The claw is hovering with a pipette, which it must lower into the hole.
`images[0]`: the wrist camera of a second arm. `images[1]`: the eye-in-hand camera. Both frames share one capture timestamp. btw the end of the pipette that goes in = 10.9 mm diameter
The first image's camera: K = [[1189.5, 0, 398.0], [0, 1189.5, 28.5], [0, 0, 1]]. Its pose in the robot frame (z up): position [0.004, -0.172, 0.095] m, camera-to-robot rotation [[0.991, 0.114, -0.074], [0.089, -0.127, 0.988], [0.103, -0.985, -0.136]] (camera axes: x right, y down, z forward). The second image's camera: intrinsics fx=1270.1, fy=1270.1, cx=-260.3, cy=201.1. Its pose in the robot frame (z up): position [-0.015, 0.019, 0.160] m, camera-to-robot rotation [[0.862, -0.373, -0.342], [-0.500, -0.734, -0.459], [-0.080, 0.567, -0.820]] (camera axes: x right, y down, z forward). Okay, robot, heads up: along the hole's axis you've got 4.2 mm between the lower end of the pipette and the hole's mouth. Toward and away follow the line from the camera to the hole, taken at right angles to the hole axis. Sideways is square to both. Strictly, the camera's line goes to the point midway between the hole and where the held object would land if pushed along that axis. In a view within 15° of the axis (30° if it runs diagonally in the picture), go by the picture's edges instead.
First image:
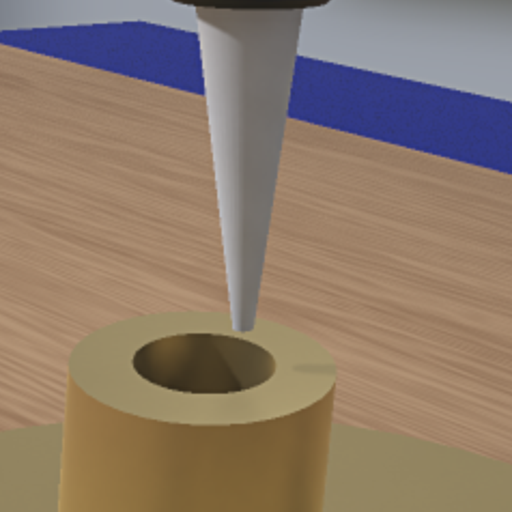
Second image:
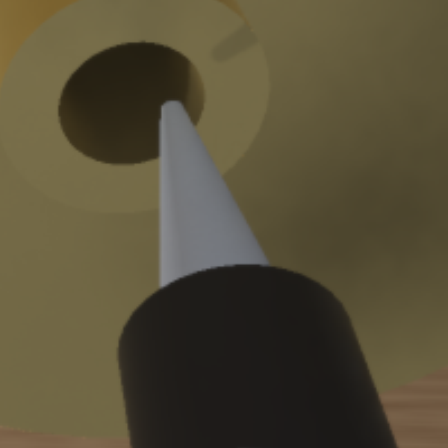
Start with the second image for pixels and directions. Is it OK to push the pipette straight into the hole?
Not yet. Swing the pipette's rear end 4° right, pivoting on its tip. Move the pipette 4 mm left. Then slide it straight in.
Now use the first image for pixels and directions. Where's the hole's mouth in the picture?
(205,362)
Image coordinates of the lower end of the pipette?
(243,327)
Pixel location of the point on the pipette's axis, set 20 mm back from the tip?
(247,140)
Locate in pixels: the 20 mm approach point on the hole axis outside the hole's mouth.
(220,177)
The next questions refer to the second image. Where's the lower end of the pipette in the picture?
(172,109)
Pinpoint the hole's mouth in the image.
(131,105)
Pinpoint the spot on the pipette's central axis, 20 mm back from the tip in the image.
(202,230)
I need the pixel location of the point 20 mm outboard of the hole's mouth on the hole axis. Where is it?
(168,214)
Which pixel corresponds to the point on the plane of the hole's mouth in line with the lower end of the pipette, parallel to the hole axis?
(164,89)
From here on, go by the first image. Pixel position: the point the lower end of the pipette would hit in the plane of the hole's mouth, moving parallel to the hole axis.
(239,365)
